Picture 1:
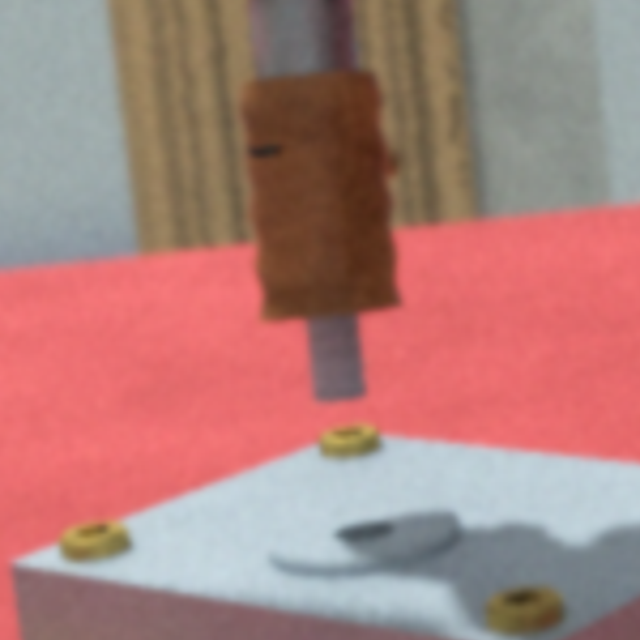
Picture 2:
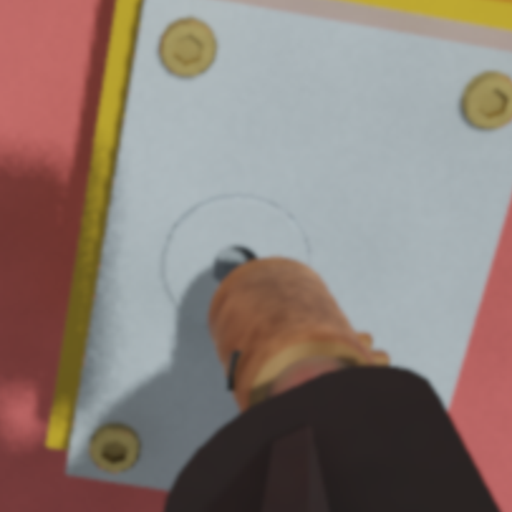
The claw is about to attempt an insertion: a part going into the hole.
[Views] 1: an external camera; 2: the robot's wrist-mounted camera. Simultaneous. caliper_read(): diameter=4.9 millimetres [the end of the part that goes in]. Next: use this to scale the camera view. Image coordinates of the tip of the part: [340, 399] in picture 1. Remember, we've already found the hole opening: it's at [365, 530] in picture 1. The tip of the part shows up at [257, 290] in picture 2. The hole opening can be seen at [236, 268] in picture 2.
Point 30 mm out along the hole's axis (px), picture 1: [328, 206]
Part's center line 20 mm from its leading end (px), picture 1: [318, 181]
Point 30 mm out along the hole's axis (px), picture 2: [244, 390]
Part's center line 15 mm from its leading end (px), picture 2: [283, 342]
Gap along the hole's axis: 11.7 mm
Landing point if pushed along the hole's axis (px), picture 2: [253, 248]
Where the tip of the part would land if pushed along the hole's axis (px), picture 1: [354, 522]
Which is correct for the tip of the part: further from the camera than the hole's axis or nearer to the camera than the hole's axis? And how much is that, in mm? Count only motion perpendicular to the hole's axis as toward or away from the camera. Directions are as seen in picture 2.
2.3 mm nearer
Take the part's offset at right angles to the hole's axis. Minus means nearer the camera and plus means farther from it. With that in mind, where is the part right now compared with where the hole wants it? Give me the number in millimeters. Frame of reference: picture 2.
-2.3 mm
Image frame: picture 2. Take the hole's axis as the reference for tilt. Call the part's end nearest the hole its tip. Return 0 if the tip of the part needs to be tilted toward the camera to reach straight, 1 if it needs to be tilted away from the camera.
0
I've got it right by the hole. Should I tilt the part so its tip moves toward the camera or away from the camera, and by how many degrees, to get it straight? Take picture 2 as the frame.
Tip toward the camera, 3°
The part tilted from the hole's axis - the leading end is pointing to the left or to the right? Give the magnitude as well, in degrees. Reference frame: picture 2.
8 degrees left
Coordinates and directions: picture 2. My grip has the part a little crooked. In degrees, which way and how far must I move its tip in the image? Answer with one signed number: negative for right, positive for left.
-8°
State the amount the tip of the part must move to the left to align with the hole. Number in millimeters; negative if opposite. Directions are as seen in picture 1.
-0.9
